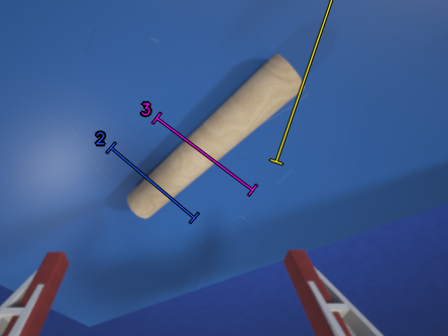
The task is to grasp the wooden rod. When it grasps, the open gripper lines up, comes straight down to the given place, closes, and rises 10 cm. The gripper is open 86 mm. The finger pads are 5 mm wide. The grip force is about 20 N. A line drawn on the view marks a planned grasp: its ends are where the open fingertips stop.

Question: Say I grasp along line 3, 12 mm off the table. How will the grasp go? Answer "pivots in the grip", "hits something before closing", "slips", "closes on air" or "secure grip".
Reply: secure grip
